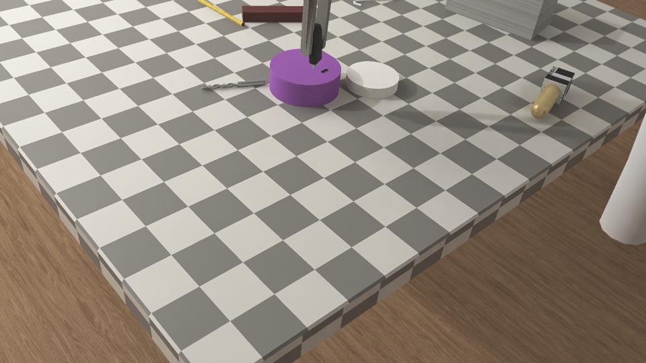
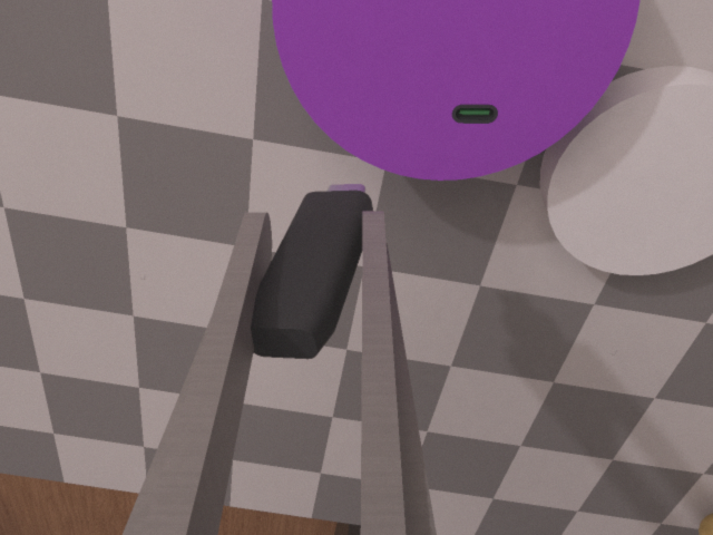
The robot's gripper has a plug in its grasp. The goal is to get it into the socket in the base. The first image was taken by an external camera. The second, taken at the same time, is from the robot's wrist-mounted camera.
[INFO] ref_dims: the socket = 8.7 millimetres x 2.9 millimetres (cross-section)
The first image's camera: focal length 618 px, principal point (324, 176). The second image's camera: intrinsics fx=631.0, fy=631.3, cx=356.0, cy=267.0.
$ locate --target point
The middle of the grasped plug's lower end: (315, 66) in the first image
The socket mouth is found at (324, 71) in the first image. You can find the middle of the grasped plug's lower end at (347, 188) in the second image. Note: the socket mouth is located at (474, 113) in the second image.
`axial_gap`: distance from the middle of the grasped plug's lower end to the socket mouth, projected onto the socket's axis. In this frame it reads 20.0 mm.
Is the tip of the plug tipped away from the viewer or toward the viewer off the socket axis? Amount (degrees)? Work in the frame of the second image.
toward, 1 deg
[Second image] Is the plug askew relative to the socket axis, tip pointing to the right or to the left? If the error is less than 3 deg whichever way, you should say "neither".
right
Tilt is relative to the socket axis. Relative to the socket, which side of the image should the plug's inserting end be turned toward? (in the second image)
Left
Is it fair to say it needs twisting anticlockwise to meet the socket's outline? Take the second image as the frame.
No
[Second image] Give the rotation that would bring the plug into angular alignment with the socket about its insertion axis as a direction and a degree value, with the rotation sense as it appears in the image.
clockwise 8 deg
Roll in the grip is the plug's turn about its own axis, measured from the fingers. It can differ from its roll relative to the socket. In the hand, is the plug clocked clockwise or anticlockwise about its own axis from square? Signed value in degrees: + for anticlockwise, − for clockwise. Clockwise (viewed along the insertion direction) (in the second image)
9
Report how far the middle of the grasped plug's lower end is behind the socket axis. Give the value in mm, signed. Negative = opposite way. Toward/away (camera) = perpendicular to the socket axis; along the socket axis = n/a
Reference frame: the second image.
6.8
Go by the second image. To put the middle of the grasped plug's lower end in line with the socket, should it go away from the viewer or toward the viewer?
toward
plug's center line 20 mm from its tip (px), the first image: (315, 49)
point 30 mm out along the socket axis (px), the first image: (327, 45)
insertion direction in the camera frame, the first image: [-0.08, 0.76, 0.64]
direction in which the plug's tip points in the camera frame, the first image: [-0.01, 0.67, 0.74]
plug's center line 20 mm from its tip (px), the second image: (323, 244)
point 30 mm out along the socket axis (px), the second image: (488, 179)
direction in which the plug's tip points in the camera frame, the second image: [0.21, -0.62, 0.75]
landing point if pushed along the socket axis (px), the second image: (353, 145)
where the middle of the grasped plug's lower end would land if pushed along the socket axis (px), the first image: (314, 83)
